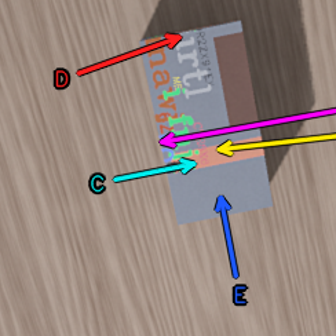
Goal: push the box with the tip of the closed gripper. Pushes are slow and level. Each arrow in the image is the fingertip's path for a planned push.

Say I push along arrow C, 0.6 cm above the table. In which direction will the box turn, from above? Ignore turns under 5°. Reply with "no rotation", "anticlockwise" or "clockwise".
anticlockwise
